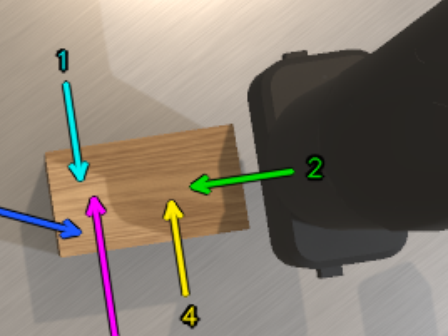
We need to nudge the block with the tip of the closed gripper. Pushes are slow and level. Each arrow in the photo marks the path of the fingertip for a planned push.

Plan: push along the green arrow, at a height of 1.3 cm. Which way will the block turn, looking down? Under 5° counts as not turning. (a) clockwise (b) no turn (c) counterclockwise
b
